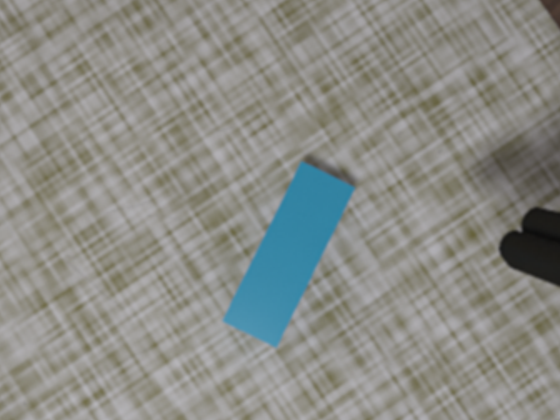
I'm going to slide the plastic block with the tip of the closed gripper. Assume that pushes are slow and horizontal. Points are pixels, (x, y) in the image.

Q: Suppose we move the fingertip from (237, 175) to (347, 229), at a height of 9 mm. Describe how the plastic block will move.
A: It slides, and turns clockwise by about 50° (seen from above).
